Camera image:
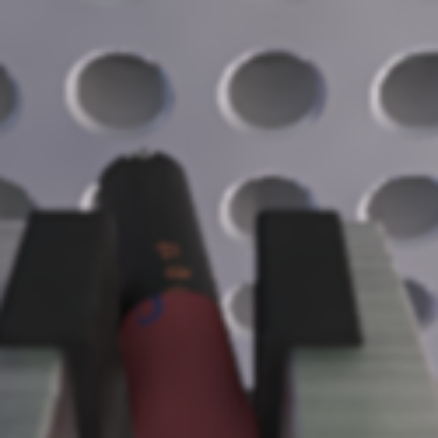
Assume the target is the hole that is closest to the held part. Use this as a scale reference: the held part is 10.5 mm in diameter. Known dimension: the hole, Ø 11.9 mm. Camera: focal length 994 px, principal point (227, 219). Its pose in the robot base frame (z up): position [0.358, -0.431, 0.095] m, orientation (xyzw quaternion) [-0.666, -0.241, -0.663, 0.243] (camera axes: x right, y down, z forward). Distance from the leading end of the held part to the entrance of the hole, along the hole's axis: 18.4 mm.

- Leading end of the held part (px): (141, 185)
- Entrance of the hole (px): (120, 96)
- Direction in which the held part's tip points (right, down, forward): [-0.19, -0.62, 0.76]
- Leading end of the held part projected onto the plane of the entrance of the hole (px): (151, 96)

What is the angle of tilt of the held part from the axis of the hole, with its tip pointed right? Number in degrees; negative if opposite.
-11.0

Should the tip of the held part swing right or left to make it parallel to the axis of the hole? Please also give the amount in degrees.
Right, 11.0°

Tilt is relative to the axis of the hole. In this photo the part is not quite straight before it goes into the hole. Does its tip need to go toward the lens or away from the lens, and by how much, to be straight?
Toward the lens, 2.4°

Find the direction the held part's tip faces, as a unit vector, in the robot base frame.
[0.18, 0.96, -0.19]

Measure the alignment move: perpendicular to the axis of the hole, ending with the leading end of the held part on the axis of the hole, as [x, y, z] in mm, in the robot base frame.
[0.0, 0.0, -3.9]

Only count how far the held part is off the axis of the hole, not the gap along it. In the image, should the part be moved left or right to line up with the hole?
Left

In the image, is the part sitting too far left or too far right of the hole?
Right

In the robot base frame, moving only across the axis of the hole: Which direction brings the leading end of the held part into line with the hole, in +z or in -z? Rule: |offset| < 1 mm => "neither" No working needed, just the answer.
-z
